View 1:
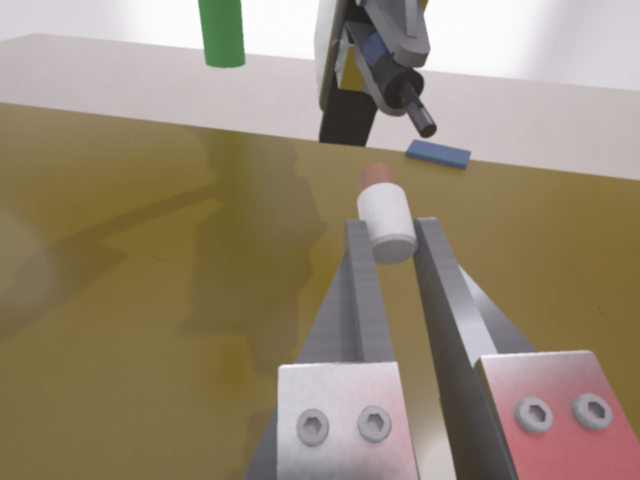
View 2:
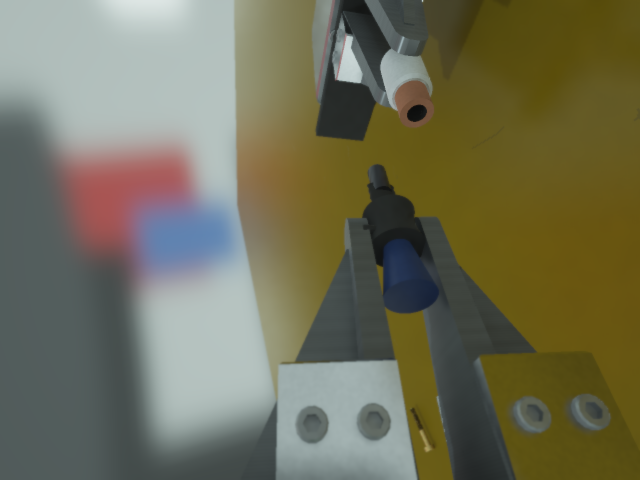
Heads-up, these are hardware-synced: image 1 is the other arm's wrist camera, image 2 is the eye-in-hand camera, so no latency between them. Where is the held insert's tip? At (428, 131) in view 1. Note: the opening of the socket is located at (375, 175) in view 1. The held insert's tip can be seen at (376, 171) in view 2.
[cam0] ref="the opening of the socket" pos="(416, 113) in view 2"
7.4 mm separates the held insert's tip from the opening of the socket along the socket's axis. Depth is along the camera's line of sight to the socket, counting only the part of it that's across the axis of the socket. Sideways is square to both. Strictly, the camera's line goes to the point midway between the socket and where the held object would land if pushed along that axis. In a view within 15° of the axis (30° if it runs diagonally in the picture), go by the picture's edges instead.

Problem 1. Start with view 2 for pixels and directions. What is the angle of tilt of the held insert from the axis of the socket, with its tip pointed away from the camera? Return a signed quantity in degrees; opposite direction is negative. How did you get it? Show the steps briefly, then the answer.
If it were straight, the held insert would be seen about 44° from end-on
It's seen about 35° from end-on
Its rear end leans 44 - 35 = 9° towards the camera, so its tip points away from the camera
Answer: 9
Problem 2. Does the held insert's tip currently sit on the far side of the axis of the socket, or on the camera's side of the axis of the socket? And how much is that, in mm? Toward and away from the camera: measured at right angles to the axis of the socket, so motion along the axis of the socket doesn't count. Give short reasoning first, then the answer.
View 2: tip at (376, 171), socket at (416, 113)
View 1: tip at (428, 131), socket at (375, 175)
Let g be the gap along the axis, d the offset away from view 2's camera, and s the offset to the right in view 2
s ≈ -13.2 mm
In view 2 it looks 9.6 mm out along the axis: 0.62 g + 0.78 d + 0.08 s = 9.6
In view 1 it looks 7.6 mm out along the axis: 0.7 g - 0.52 d - 0.49 s = 7.6
Solving: g = 7.4 mm, d = 7.8 mm
Answer: 7.8 mm to the far side
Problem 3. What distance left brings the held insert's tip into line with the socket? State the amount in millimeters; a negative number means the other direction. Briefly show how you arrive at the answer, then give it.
Tip at (376, 171), socket at (416, 113)
Gap along the axis ≈ 7.4 mm
Pushed straight in, it lands at (372, 152)
Its miss has a component of 52.6 px left
Scale that way ≈ 3.99 px/mm
Offset = 52.6 / 3.99 = 13.2 mm
Answer: -13.2
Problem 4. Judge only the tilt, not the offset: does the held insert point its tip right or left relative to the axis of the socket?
Left
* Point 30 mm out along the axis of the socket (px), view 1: (361, 106)
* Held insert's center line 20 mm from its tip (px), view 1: (401, 86)
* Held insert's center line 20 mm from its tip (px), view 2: (390, 221)
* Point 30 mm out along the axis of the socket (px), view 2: (447, 203)
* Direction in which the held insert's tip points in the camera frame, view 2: [-0.04, -0.69, 0.72]
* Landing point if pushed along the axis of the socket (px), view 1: (435, 150)
